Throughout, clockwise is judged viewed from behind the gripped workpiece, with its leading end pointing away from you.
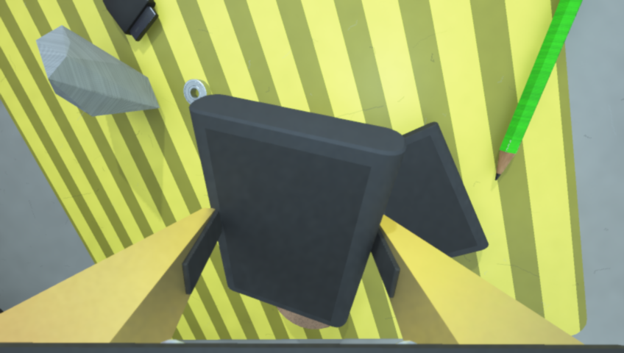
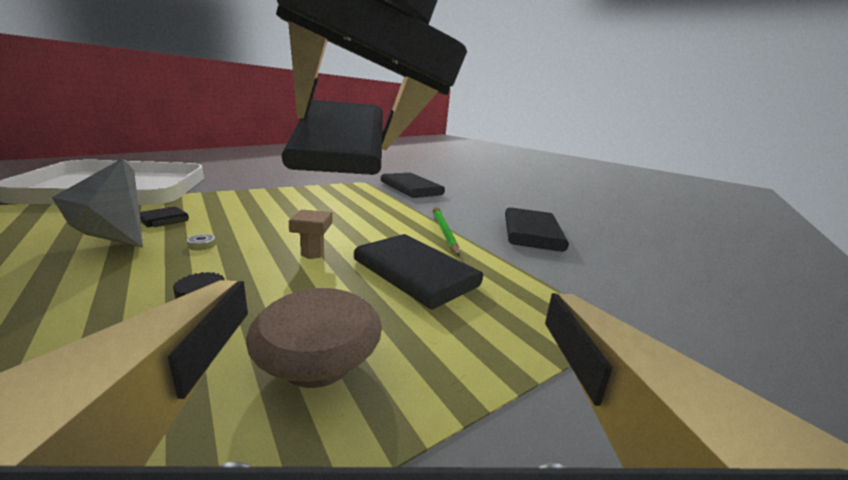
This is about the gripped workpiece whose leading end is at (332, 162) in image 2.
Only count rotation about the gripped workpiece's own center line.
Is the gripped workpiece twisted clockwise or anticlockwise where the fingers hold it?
Clockwise
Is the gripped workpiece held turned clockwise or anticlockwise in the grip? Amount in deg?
18.4 deg clockwise
